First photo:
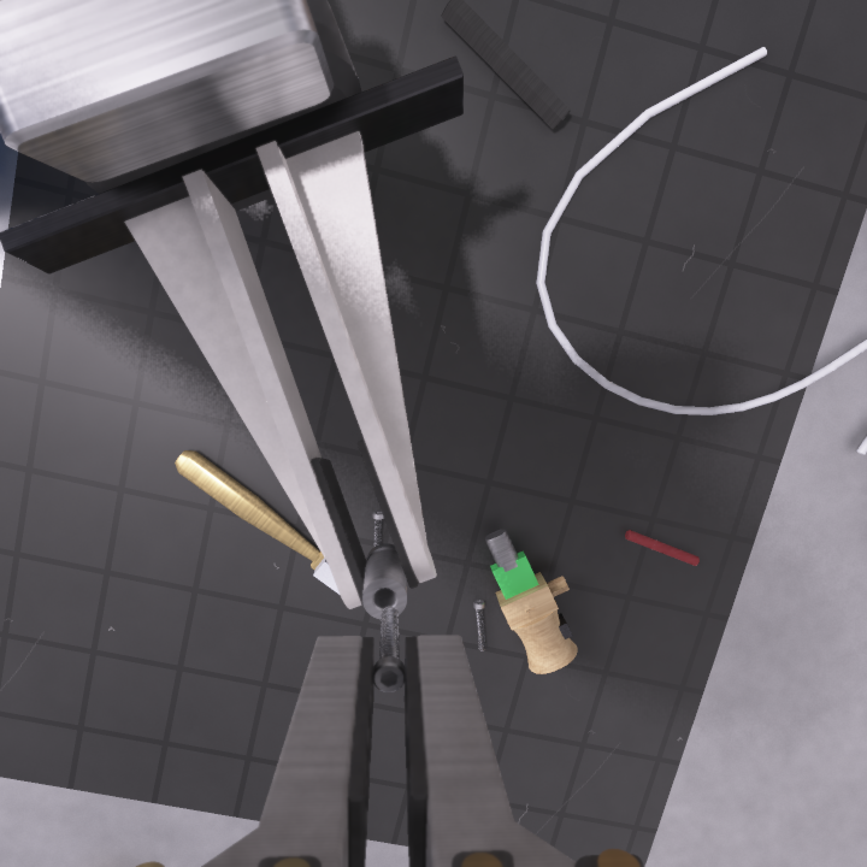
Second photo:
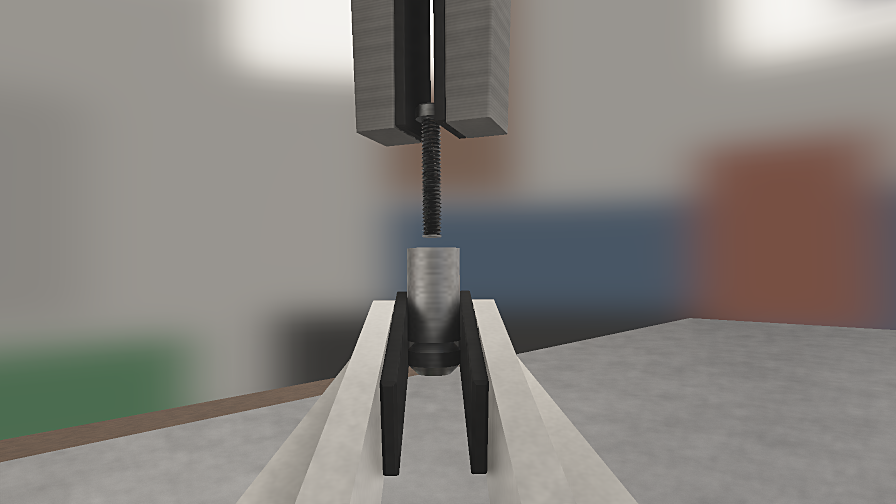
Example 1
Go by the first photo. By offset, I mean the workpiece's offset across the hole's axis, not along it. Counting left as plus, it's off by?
-1.2 mm
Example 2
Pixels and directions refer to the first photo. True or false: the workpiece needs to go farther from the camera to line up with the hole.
False
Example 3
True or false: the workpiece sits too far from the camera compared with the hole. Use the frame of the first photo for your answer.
True
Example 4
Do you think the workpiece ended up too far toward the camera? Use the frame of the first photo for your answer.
No
